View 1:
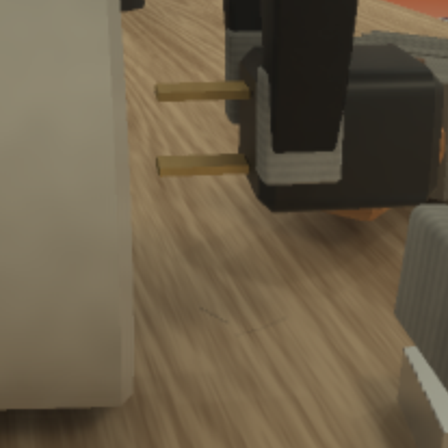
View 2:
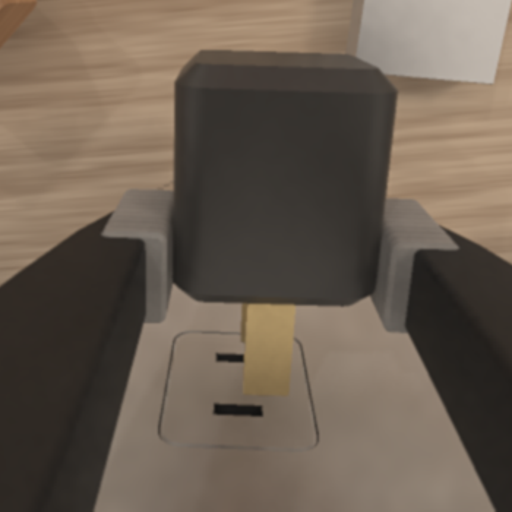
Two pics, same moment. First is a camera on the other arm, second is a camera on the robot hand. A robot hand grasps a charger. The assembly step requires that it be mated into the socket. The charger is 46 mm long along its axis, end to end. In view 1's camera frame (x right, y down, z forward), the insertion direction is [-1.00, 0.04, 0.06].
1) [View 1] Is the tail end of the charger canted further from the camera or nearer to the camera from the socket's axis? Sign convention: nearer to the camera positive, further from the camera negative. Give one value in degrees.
0
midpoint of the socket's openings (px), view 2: (237, 382)
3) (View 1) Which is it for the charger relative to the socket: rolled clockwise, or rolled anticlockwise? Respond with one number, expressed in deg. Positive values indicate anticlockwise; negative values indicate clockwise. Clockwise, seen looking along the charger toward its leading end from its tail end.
1
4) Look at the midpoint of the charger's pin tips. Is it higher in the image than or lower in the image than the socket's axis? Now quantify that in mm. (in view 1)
higher, 2.5 mm
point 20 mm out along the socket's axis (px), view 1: (238, 141)
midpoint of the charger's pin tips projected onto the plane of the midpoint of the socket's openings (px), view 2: (260, 398)
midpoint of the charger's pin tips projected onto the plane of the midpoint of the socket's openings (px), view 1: (121, 131)
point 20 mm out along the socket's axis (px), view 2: (243, 267)
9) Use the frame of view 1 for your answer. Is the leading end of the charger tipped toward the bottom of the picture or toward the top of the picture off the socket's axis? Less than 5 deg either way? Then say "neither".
neither
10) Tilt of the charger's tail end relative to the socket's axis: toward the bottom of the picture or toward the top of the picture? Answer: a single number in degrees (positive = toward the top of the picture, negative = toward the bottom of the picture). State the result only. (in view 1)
-1
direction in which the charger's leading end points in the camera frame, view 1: [-1.00, 0.03, 0.06]
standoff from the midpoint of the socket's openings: 5.8 mm
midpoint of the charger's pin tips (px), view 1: (155, 130)
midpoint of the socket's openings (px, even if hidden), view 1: (121, 146)
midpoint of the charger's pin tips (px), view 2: (262, 366)
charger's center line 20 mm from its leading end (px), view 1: (275, 126)
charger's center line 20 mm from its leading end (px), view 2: (270, 242)
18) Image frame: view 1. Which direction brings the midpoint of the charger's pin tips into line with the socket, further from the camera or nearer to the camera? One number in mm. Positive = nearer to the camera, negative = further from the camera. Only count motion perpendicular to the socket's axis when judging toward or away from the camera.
-4.3
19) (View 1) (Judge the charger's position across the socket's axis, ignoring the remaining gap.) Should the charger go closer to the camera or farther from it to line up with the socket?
Farther
